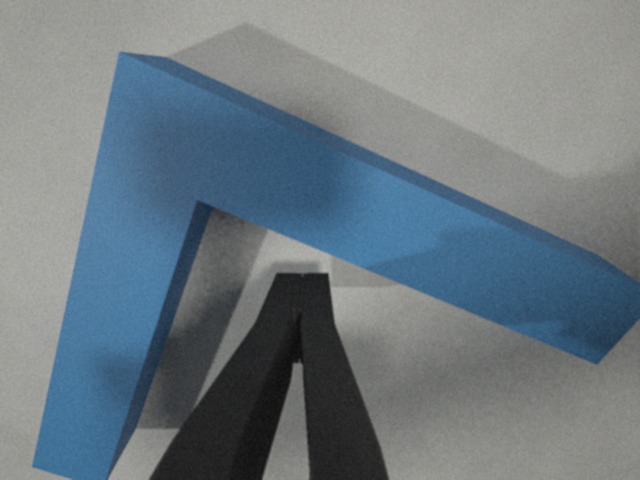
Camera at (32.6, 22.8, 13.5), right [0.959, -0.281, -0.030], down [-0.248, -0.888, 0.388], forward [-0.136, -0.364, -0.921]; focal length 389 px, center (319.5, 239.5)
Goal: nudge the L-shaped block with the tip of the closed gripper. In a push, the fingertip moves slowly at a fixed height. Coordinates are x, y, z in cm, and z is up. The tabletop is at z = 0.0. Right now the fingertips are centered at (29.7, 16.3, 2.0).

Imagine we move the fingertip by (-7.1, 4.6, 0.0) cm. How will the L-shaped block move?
It slides along with almost no turn.

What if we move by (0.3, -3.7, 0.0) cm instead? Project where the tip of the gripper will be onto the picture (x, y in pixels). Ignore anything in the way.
(339, 377)

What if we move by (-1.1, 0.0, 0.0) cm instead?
(273, 305)

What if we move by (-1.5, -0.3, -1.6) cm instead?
(273, 292)

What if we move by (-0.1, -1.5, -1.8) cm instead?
(315, 306)
